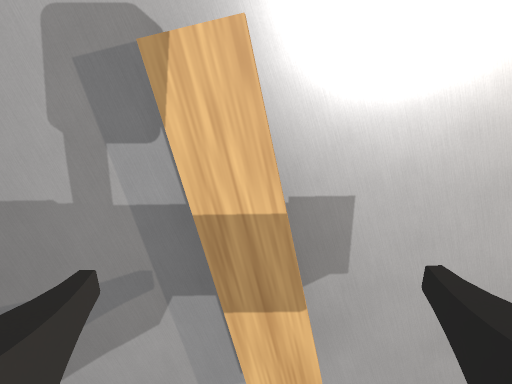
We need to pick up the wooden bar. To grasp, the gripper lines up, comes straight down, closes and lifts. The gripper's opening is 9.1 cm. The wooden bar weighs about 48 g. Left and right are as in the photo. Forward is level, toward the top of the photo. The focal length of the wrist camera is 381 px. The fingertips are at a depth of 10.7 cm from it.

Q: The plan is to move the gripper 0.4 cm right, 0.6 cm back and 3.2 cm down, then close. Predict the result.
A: The fingers miss it, and close on air.

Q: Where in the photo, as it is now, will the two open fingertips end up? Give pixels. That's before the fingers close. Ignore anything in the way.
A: [146, 241] and [397, 237]

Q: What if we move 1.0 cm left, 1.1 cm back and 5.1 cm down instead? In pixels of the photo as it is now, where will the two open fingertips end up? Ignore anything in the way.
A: [125, 228] and [345, 225]

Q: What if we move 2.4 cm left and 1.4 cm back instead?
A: [25, 320] and [333, 317]

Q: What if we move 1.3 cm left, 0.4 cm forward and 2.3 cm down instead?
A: [83, 227] and [357, 223]

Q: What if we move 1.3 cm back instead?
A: [105, 317] and [415, 314]
